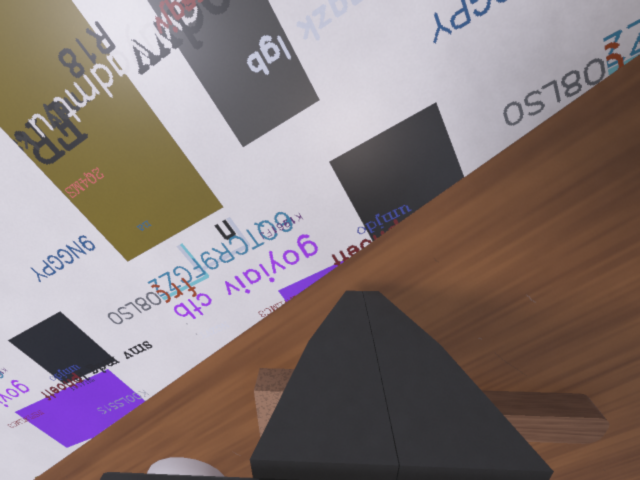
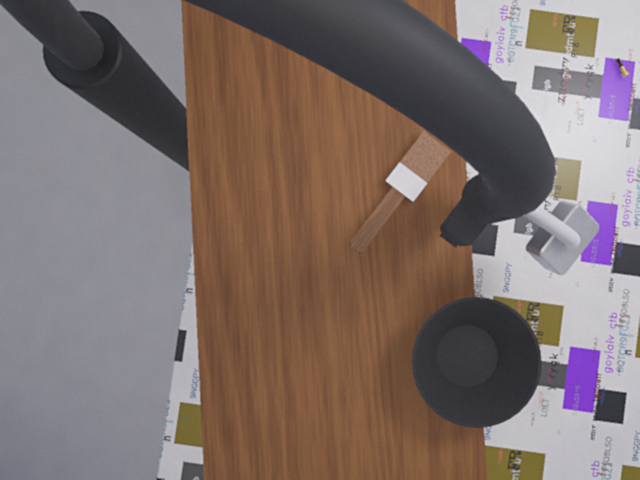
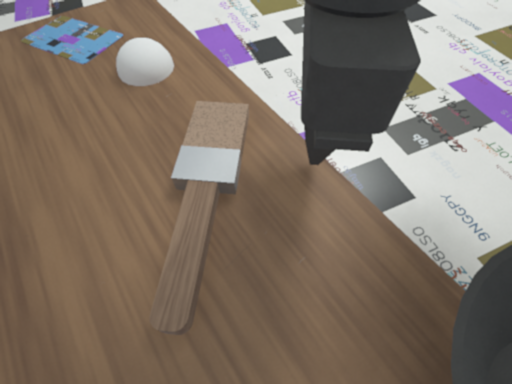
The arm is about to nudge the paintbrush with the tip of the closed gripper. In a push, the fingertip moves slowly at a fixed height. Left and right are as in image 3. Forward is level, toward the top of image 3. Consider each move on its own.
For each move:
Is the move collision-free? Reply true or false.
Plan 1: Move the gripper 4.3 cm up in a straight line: true
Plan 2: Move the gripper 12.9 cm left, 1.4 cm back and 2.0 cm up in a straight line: true
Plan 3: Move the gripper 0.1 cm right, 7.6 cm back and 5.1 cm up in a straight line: true
